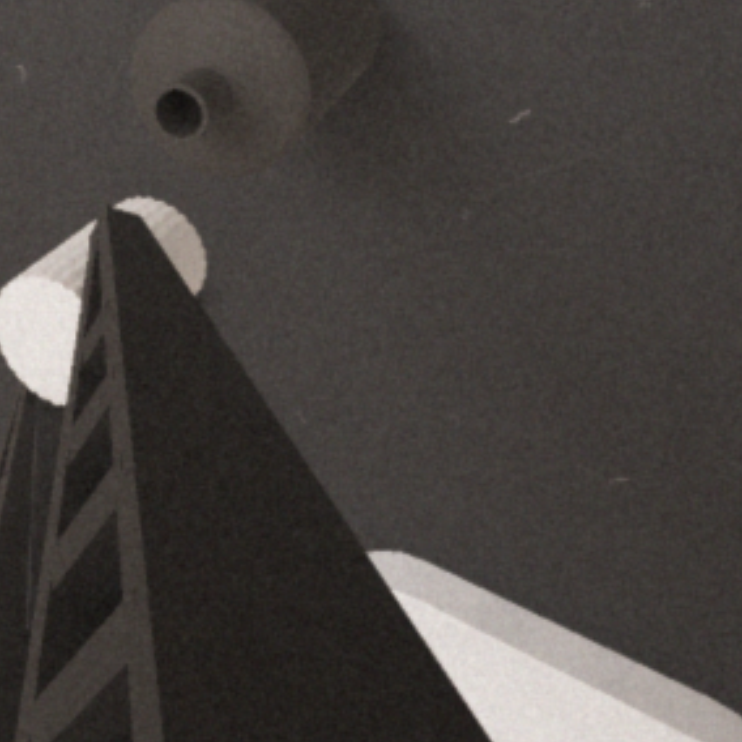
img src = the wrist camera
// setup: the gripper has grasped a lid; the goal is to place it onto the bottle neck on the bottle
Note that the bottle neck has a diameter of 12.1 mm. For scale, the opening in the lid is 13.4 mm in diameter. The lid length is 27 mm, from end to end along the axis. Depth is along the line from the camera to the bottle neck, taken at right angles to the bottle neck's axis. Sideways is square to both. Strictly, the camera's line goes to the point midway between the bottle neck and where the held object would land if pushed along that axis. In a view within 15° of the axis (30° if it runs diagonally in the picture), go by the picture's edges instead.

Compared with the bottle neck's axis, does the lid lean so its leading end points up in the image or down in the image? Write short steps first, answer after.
Leading end at (152, 252)
20 mm back along its center line: (81, 315)
If it were straight, that would be at (82, 320)
The difference has a component of 4.6 px up in the image
At about 7.78 px/mm, that's 4.6 / 7.78 = 0.6 mm
Its tail end leans asin(0.6 / 20) = 2° that way, so its leading end points down in the image
Answer: Down
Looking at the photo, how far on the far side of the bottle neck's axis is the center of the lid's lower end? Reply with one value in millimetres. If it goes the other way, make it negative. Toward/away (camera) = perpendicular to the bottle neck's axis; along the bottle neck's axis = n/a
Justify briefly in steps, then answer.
Leading end at (152, 252), bottle neck at (178, 114)
Gap along the axis ≈ 35.7 mm
Pushed straight on, it lands at (238, 168)
Its miss has a component of 10.2 px towards the camera
Scale that way ≈ 4.54 px/mm
Offset = 10.2 / 4.54 = 2.2 mm
Answer: -2.2
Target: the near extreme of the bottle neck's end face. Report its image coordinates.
(199, 95)
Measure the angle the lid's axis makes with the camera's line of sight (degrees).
38 degrees
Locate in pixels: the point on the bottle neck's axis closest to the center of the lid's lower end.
(80, 182)
